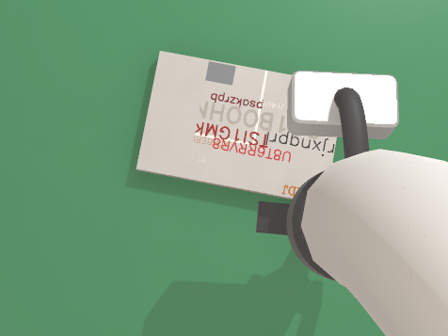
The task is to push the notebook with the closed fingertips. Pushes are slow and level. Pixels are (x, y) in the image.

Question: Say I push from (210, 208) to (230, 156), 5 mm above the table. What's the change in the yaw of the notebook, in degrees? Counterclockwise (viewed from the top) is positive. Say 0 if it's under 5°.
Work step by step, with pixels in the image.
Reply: In the image, it goes mostly up.
The center of mass is at (241, 127).
The push's line passes through the center of mass.
Pushing up, through the center of mass, slides it with almost no turn.
Answer: 0
